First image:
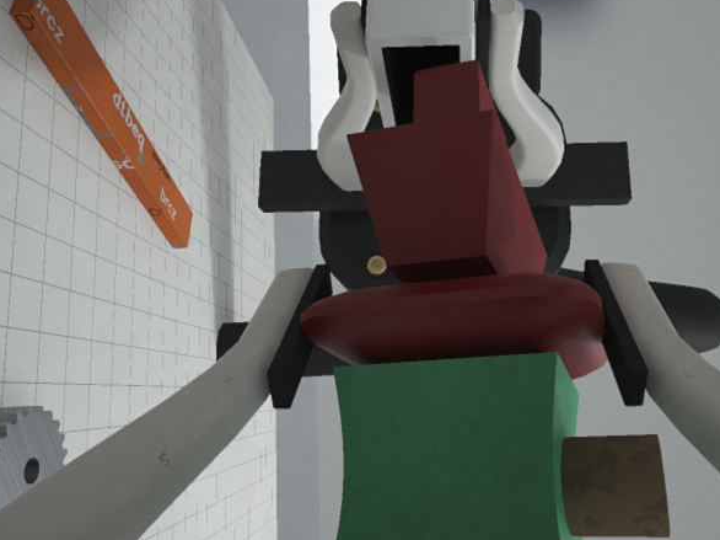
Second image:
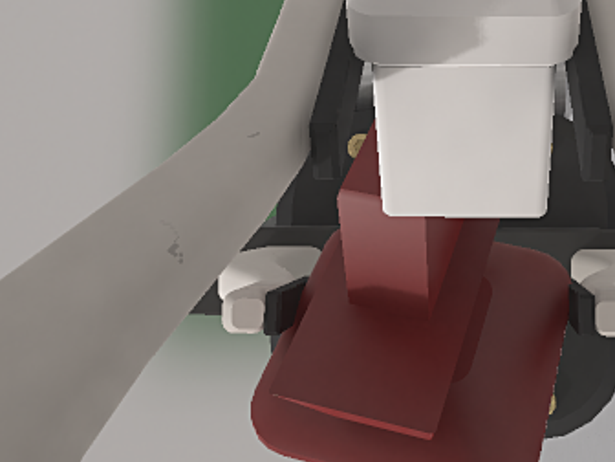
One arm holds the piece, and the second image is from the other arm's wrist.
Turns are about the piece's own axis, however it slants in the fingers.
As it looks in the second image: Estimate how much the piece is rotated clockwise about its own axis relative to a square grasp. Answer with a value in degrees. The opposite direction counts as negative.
14
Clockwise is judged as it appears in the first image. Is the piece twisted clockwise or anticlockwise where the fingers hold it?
Anticlockwise
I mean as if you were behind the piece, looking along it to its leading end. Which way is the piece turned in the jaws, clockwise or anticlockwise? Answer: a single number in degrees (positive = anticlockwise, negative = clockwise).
14
